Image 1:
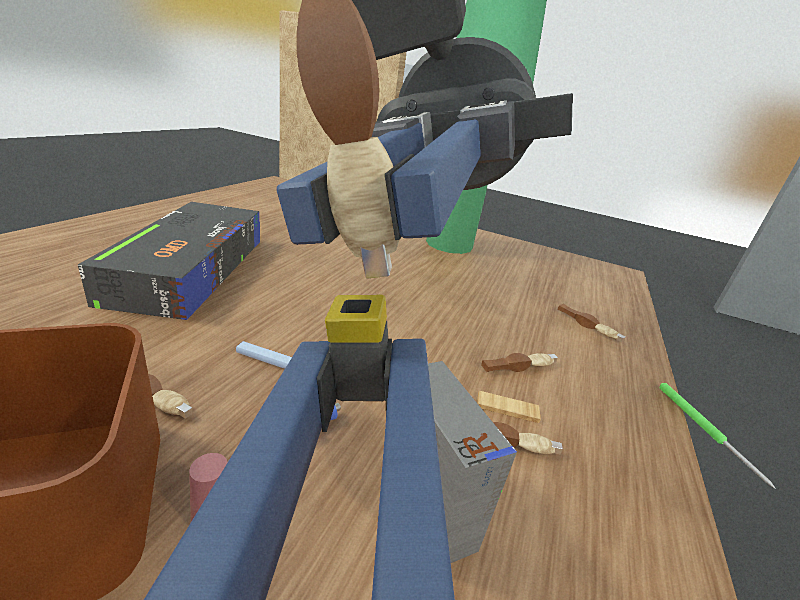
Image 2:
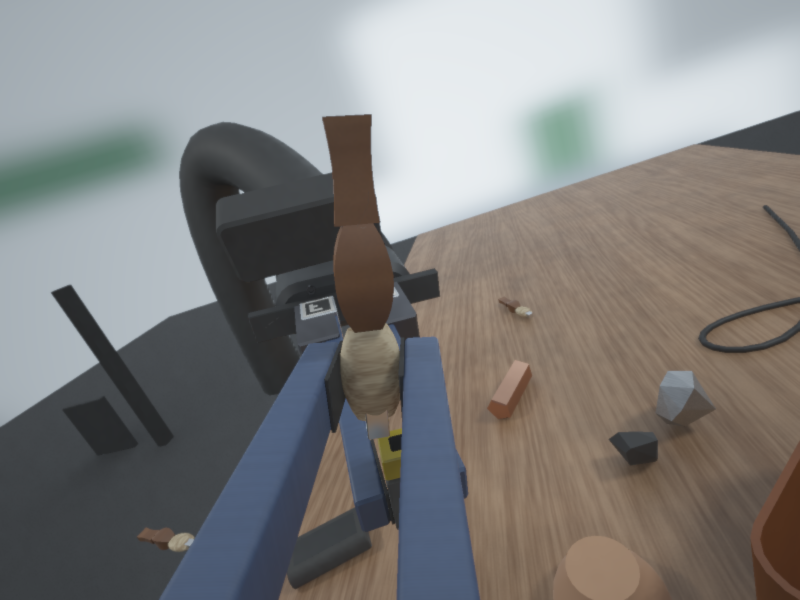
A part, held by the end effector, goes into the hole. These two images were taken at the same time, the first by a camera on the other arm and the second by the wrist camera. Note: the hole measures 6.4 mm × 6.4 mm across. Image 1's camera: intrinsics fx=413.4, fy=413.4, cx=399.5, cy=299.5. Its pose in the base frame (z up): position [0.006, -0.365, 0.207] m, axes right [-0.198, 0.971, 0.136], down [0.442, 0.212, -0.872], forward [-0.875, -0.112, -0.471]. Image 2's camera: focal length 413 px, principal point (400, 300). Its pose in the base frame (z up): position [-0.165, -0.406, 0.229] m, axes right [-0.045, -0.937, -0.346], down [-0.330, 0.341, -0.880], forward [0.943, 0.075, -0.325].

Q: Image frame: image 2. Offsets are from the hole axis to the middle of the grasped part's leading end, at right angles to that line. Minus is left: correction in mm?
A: 5.4 mm

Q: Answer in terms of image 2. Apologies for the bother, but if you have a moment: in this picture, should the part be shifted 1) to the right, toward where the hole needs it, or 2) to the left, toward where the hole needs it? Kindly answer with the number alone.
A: 1

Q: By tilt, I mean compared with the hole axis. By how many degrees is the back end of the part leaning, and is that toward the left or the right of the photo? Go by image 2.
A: 5.8°, toward the right.

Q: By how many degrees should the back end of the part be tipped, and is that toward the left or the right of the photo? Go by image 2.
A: 5.8°, toward the left.

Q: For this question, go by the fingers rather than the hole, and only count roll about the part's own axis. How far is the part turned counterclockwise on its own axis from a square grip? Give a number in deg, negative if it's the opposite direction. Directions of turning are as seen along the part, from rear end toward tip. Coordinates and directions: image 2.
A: 11.5

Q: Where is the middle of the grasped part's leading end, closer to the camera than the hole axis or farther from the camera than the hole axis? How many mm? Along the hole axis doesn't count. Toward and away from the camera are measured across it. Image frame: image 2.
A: 3.2 mm closer

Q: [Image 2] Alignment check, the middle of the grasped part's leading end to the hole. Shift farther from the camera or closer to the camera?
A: Farther
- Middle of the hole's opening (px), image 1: (356, 306)
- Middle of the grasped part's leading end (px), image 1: (379, 272)
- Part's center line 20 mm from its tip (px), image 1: (362, 184)
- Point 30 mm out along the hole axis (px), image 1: (341, 171)
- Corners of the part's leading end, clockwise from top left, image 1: (368, 269), (392, 266), (390, 276), (365, 279)
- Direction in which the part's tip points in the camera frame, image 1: [0.15, 0.88, 0.45]
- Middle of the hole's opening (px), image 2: (401, 441)
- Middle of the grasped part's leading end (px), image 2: (377, 431)
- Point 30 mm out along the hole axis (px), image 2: (380, 340)
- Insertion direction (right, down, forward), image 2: [0.17, 0.93, 0.32]
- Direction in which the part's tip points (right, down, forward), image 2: [0.07, 0.95, 0.30]
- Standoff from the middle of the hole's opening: 6.9 mm
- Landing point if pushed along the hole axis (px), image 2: (382, 454)
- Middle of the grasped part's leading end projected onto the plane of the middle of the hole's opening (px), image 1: (381, 299)
